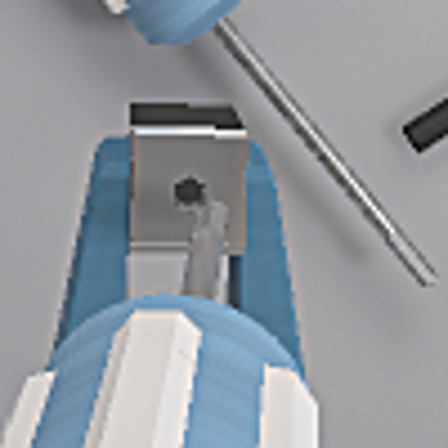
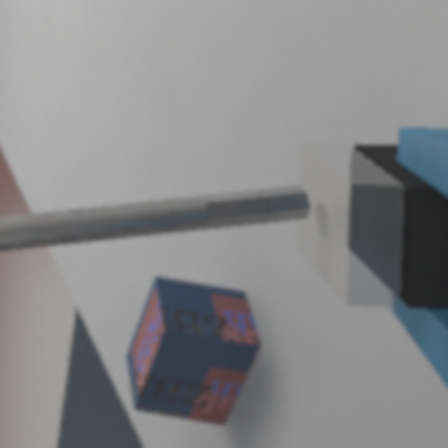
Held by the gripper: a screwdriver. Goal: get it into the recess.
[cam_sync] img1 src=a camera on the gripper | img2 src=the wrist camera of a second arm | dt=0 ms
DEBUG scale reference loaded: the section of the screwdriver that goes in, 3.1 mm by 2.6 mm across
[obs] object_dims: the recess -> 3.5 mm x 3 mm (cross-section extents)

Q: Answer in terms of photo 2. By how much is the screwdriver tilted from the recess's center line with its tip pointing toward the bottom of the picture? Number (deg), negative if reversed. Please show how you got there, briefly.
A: Tip at (304, 201)
20 mm back along its center line: (97, 223)
If it were straight, that would be at (92, 194)
The difference has a component of 29.4 px toward the bottom of the picture
At about 11.14 px/mm, that's 29.4 / 11.14 = 2.6 mm
Its rear end leans asin(2.6 / 20) = 7° that way, so its tip points toward the top of the picture
Answer: -7
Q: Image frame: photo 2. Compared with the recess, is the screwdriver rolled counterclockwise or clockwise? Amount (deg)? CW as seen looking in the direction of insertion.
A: Unclear from this view: somewhere between 13 degrees clockwise and 21 degrees counterclockwise. I'd look again from closer, or from another side.
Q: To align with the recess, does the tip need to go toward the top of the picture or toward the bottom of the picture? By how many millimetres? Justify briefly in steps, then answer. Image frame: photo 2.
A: Tip at (304, 201), recess at (322, 219)
Gap along the axis ≈ 2.3 mm
Pushed straight in, it lands at (329, 202)
Its miss has a component of 16.8 px toward the top of the picture
Scale that way ≈ 11.14 px/mm
Offset = 16.8 / 11.14 = 1.5 mm
Answer: Down, 1.5 mm
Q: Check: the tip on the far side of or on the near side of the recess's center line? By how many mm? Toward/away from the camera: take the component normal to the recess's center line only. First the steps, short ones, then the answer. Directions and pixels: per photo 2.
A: Tip at (304, 201), recess at (322, 219)
Gap along the axis ≈ 2.3 mm
Pushed straight in, it lands at (329, 202)
Its miss has a component of 9.0 px to the near side
Scale that way ≈ 4.2 px/mm
Offset = 9.0 / 4.2 = 2.1 mm
Answer: Near side, 2.1 mm
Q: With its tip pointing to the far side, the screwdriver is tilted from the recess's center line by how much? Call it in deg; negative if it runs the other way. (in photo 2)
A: +3
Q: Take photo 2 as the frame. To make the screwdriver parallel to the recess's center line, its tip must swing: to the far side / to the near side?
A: Near side
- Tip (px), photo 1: (212, 214)
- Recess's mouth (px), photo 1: (189, 194)
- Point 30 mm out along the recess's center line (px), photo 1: (205, 255)
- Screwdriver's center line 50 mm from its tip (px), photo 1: (179, 400)
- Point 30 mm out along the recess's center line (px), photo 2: (9, 207)
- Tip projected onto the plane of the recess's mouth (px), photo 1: (211, 209)
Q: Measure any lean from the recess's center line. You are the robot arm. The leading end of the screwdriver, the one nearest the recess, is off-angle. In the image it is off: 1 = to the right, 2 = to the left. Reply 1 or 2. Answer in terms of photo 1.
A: 1
